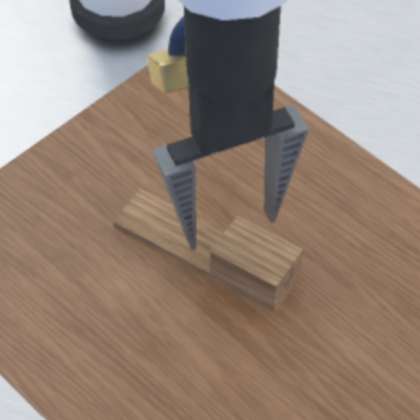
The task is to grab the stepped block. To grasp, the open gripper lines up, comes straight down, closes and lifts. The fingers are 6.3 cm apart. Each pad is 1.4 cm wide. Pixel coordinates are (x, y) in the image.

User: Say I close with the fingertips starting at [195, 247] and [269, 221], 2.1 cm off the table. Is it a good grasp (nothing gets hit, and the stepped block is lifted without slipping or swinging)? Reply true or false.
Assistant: false
